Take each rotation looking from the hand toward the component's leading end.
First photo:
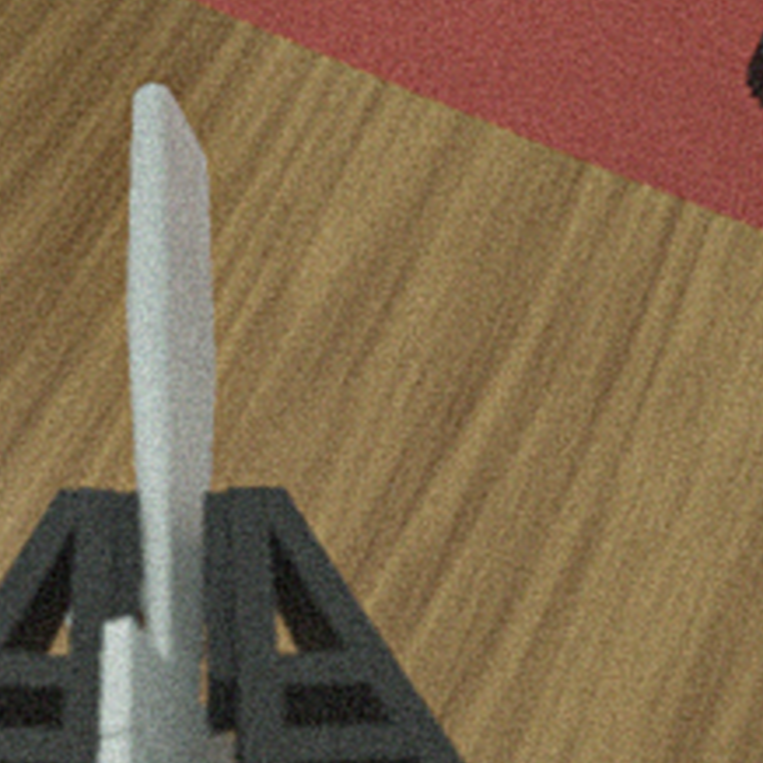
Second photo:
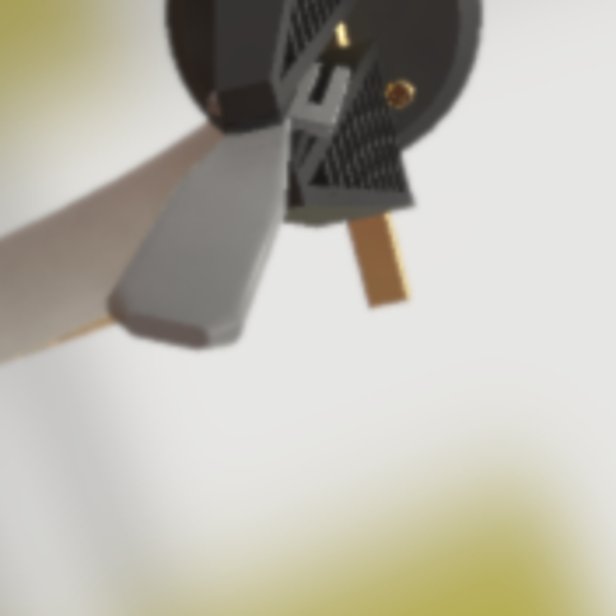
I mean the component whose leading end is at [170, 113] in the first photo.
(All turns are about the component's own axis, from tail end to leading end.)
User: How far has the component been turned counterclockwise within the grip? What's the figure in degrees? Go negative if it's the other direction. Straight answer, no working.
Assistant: 25

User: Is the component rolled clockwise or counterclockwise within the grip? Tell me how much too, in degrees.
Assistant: Counterclockwise, 25°
